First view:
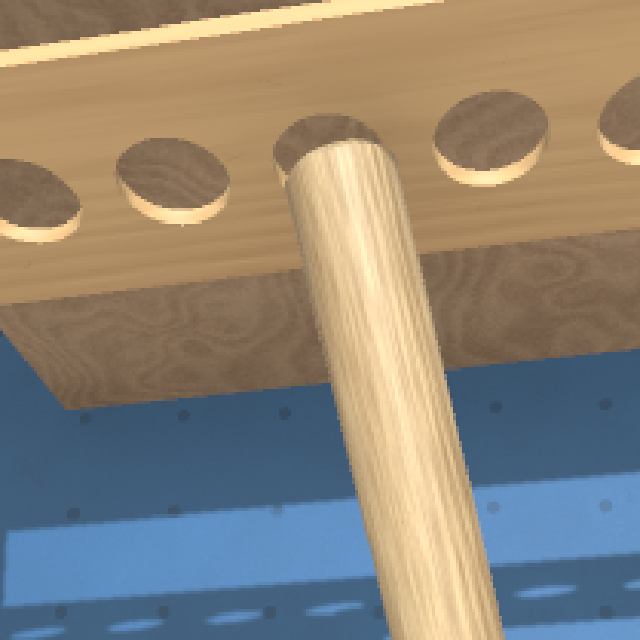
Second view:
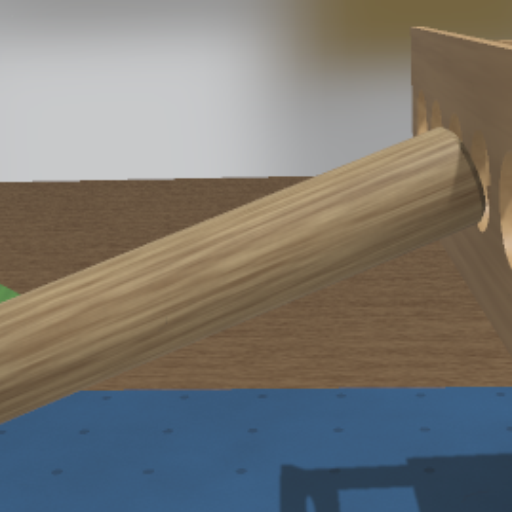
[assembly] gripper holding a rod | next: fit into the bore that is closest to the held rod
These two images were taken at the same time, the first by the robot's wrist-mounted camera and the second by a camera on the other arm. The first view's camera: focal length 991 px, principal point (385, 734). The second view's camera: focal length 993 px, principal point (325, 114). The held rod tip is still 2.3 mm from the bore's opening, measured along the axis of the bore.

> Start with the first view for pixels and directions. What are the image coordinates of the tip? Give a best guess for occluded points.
(338, 167)

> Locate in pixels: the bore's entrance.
(329, 162)

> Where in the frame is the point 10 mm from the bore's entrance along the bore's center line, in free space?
(331, 229)

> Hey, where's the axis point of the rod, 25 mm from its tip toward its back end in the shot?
(384, 364)

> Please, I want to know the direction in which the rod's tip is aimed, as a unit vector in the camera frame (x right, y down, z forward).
[-0.23, -0.97, -0.07]

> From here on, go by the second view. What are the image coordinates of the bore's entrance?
(479, 179)

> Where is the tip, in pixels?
(465, 172)

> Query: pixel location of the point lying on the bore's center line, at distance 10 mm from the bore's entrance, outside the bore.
(409, 182)

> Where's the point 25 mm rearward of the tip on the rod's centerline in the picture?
(300, 239)

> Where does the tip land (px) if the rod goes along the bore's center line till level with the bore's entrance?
(481, 171)

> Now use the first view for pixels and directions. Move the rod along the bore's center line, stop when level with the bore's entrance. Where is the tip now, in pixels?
(337, 152)

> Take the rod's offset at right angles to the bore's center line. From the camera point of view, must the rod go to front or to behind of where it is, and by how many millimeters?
To behind, 2 mm

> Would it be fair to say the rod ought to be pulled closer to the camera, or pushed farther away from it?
pushed

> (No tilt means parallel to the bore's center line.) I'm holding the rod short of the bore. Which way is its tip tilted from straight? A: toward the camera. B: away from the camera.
A

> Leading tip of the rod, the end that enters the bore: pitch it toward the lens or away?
Away

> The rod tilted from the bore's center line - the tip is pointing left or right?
Left
